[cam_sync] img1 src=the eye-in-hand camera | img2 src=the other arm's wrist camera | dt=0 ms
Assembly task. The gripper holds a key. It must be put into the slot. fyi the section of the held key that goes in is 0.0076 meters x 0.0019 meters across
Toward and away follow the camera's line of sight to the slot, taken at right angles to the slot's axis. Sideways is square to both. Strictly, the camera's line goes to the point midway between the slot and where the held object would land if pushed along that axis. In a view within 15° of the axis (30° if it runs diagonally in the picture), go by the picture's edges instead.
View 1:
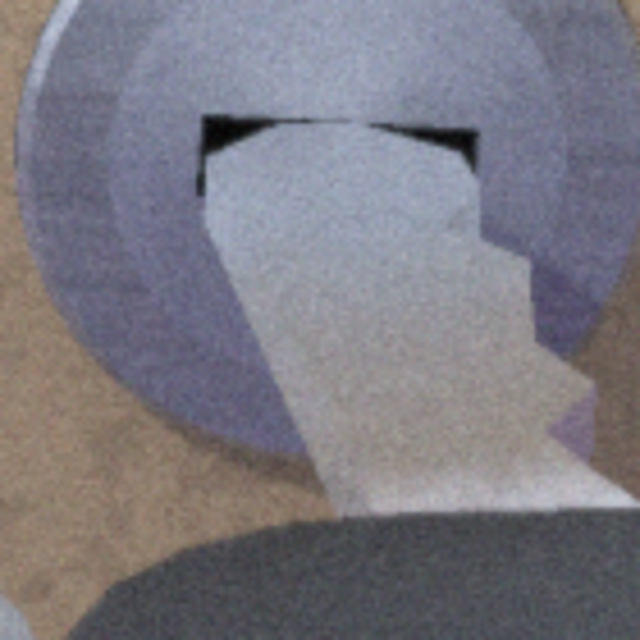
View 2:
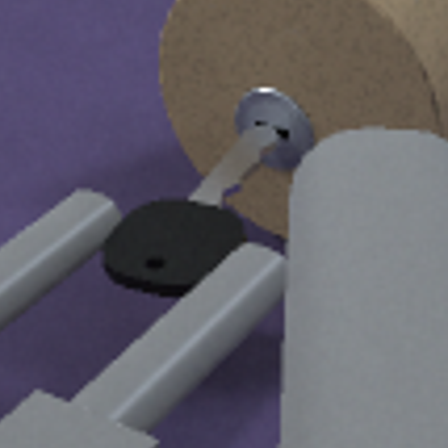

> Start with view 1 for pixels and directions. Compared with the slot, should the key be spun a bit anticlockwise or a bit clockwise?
clockwise
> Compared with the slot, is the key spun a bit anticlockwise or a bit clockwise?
anticlockwise
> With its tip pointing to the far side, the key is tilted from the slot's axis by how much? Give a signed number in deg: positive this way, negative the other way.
-4.4
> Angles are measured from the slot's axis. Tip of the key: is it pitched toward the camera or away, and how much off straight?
Toward, 4.4°
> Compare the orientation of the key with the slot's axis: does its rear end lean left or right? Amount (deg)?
right, 4.0°
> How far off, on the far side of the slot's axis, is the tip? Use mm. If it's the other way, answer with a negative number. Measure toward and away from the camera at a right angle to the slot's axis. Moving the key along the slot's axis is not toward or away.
-0.5
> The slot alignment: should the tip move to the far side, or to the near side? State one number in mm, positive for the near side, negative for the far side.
-0.5
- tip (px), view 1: (317, 154)
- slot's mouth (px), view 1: (337, 162)
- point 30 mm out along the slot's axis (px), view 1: (449, 509)
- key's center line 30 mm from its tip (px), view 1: (536, 559)
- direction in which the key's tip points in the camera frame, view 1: [-0.07, -0.25, 0.97]
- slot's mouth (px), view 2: (272, 130)
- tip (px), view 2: (269, 129)
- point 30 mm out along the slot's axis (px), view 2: (196, 200)
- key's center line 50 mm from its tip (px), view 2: (156, 268)
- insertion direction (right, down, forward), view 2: [0.51, -0.33, 0.79]
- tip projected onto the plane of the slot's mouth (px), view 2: (269, 128)
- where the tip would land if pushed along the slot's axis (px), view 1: (316, 151)
